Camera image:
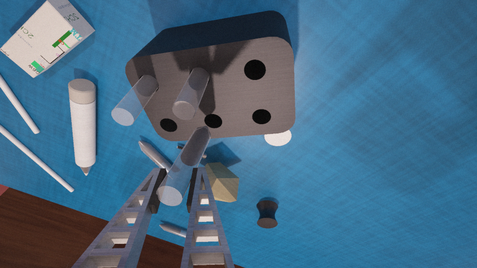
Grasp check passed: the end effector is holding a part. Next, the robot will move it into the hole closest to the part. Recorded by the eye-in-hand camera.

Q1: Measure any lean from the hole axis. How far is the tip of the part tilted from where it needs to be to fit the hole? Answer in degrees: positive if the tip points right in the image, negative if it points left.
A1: +5°

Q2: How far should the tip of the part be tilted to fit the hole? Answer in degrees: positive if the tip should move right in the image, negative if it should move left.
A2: -5°

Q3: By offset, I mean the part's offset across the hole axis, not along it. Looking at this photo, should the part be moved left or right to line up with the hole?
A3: It should be moved right.

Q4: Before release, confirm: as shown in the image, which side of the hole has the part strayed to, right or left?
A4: Left

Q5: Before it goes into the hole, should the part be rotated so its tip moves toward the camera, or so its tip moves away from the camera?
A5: It should be rotated so its tip moves toward the camera.
